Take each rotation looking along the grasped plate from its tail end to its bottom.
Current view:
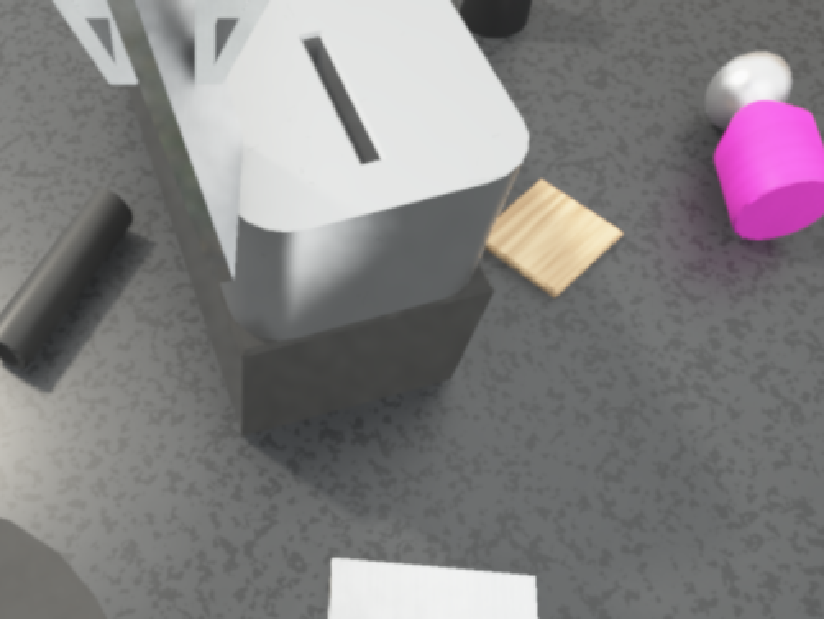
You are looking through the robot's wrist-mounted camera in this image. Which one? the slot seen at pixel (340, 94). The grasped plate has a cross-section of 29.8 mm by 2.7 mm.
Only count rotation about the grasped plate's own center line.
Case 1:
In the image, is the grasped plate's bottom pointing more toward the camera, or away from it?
away

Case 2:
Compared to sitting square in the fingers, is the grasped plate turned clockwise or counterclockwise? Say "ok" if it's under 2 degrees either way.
clockwise

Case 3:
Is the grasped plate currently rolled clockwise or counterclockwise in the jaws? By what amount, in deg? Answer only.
clockwise, 4 degrees
